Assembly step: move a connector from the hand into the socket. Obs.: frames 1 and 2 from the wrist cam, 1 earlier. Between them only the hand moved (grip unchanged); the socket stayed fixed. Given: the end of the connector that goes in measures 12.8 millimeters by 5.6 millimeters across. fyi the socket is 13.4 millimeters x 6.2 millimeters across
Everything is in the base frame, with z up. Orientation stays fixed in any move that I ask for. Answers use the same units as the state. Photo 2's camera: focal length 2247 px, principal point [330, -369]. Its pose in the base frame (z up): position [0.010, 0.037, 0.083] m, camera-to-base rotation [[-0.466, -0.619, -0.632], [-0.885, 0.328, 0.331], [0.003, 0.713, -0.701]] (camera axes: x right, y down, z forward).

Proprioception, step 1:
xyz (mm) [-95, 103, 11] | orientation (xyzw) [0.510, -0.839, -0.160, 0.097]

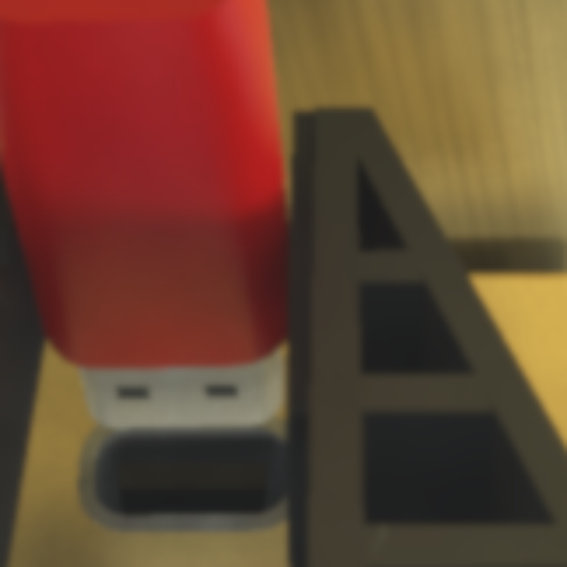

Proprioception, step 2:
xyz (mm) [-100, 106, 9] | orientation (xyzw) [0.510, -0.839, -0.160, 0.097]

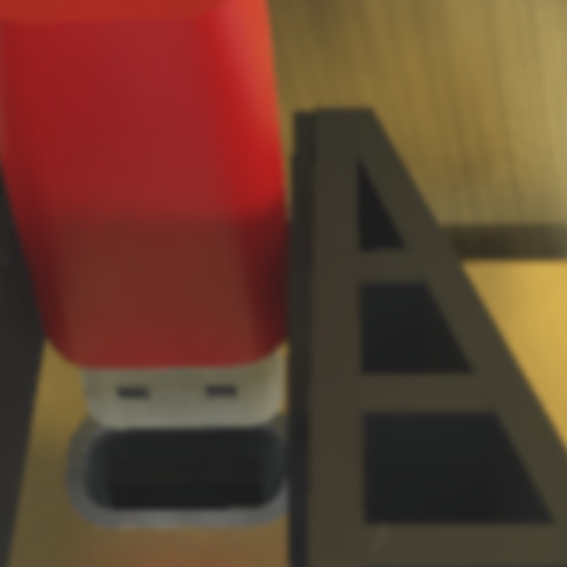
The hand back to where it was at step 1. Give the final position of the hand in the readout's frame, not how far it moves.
[-95, 103, 11]
